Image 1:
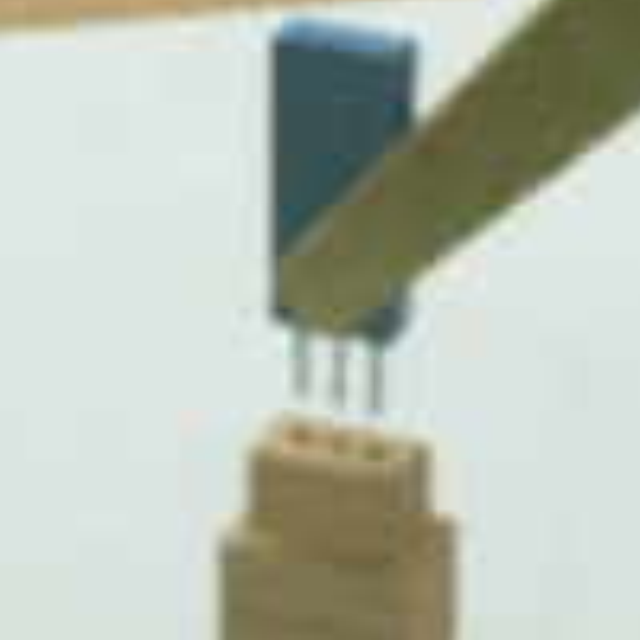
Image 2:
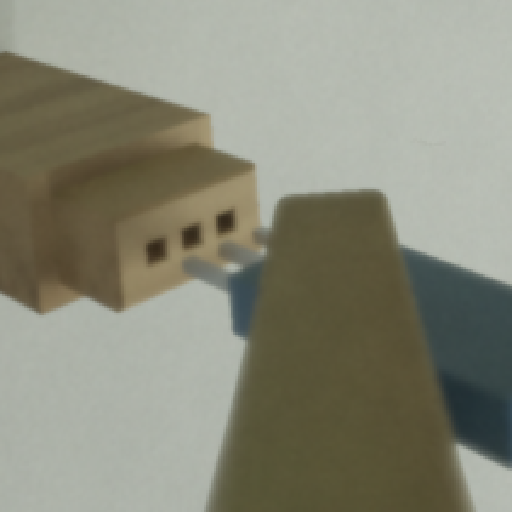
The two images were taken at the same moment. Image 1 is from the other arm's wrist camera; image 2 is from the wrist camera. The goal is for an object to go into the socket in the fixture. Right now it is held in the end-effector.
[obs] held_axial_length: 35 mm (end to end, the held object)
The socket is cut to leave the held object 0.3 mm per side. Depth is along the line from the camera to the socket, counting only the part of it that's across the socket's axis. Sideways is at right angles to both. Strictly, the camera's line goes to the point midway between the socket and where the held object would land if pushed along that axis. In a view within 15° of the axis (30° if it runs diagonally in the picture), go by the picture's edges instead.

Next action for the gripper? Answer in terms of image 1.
It's lined up and straight, so push it straight in.
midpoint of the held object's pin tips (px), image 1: (338, 404)
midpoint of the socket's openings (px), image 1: (339, 444)
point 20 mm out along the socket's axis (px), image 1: (340, 239)
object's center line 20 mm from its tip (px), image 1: (341, 196)
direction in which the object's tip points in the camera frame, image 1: [-0.02, 0.81, 0.59]
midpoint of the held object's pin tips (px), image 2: (223, 248)
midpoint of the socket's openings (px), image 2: (192, 236)
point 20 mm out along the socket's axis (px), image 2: (365, 308)
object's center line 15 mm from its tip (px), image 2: (354, 304)
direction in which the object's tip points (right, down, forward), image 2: [-0.67, -0.10, 0.73]
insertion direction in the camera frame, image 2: [-0.68, -0.09, 0.73]
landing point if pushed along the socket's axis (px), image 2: (192, 235)
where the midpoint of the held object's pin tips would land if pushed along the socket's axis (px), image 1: (338, 444)
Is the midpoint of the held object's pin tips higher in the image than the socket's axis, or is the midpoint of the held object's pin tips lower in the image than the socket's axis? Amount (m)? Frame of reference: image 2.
0.000 m
